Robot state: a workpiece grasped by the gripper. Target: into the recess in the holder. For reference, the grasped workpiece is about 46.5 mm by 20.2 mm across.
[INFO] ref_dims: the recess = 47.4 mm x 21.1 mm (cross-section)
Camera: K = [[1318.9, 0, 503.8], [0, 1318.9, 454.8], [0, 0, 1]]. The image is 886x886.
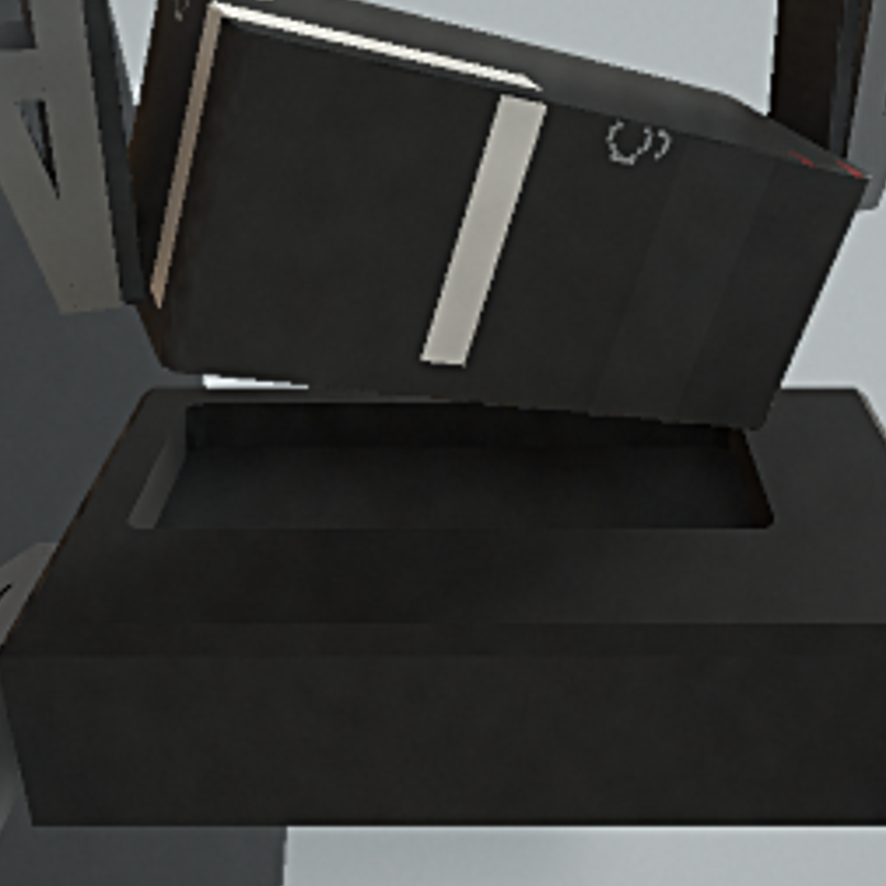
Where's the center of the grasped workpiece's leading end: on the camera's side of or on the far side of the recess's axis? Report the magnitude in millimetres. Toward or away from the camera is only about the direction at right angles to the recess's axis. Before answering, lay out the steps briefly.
Leading end at (449, 341), recess at (455, 460)
Gap along the axis ≈ 11.2 mm
Pushed straight in, it lands at (452, 474)
Its miss has a component of 13.9 px towards the camera
Scale that way ≈ 6.05 px/mm
Offset = 13.9 / 6.05 = 2.3 mm
So: camera's side, 2.3 mm
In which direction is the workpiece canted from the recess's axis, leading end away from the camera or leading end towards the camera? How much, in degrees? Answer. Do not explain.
towards, 1°
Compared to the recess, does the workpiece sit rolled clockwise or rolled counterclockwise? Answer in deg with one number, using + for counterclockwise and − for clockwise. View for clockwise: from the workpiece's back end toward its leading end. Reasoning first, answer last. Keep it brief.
Across its leading end, its midline runs from (131, 302) to (701, 372)
Matched to the recess, that would run from (136, 251) to (742, 426)
So it's rolled about 24° counterclockwise
So: 24
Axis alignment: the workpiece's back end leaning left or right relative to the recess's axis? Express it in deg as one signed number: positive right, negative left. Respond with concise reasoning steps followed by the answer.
Leading end at (449, 341)
20 mm back along its center line: (532, 76)
If it were straight, that would be at (443, 64)
The difference has a component of 89.1 px right
At about 14.9 px/mm, that's 89.1 / 14.9 = 6.0 mm
Its back end leans asin(6.0 / 20) = 17° that way, so its leading end points left
So: 17
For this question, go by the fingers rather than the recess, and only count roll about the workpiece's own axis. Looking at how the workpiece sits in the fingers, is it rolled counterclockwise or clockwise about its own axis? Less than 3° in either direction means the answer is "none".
none
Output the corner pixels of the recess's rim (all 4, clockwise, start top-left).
(185, 403), (733, 403), (778, 529), (122, 529)
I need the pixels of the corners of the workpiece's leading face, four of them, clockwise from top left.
(107, 243), (643, 320), (767, 432), (161, 373)
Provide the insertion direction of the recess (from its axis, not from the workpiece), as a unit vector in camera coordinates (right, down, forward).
[0.00, 0.88, 0.47]
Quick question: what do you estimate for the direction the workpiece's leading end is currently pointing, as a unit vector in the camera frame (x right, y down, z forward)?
[-0.30, 0.86, 0.41]
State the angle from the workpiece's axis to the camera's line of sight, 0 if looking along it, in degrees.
70°
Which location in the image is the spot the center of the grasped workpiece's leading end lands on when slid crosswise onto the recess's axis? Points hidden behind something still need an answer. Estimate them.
(452, 329)
